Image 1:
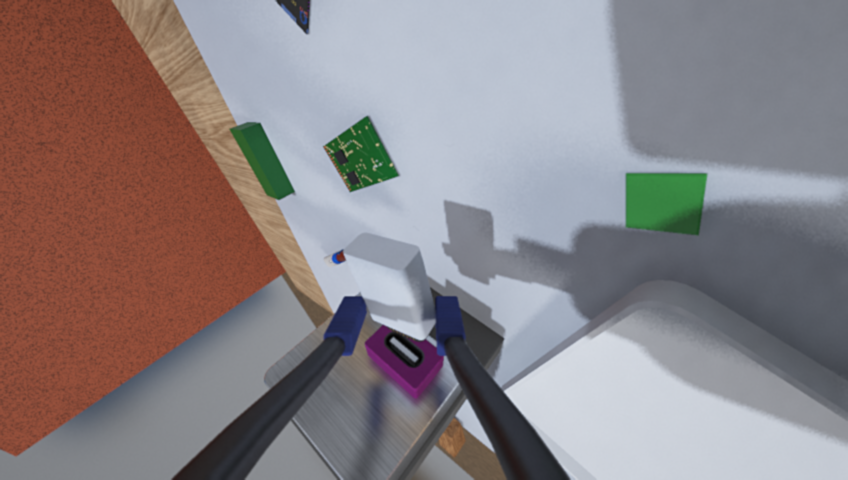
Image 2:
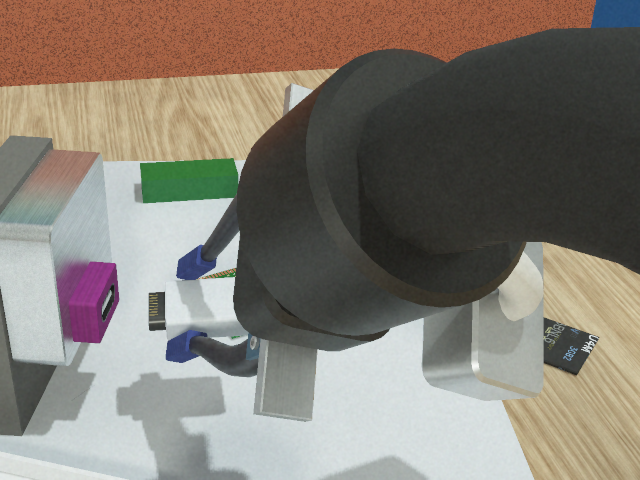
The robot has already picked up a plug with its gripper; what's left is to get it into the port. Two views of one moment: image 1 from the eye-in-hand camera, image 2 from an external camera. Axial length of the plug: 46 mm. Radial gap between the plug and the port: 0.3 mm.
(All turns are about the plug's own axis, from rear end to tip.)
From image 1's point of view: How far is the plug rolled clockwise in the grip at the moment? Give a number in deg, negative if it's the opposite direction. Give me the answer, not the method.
30.5
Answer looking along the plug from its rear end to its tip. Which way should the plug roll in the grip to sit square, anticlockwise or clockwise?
Anticlockwise
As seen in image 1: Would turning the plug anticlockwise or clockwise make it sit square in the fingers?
Anticlockwise
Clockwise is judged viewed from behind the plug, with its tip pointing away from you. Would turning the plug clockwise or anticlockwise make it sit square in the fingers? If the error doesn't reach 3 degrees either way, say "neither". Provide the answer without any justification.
Anticlockwise
